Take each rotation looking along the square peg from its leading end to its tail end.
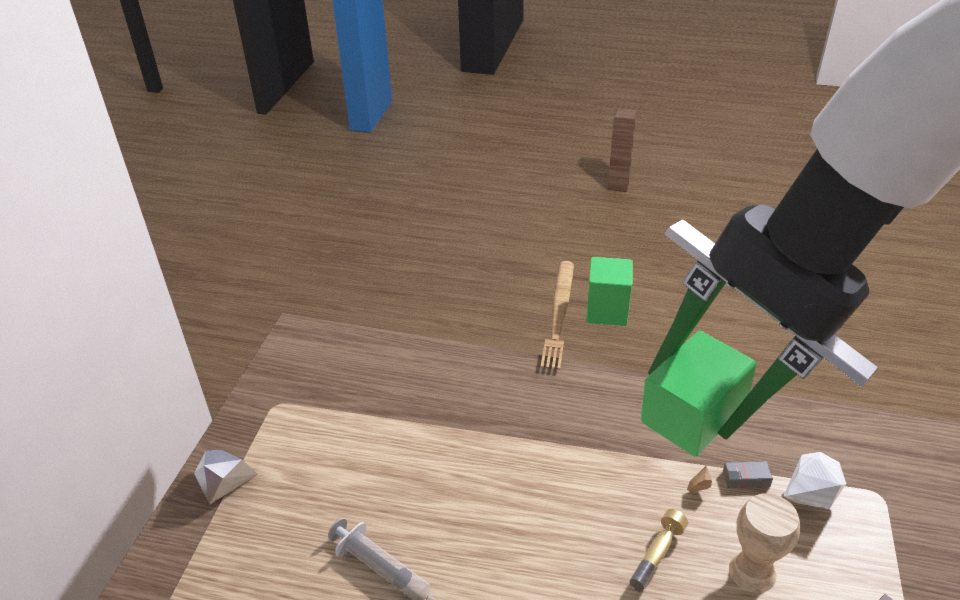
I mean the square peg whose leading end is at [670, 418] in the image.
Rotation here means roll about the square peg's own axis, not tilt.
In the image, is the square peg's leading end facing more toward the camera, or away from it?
toward
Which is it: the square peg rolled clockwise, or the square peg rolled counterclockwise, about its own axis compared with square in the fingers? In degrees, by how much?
counterclockwise, 15 degrees
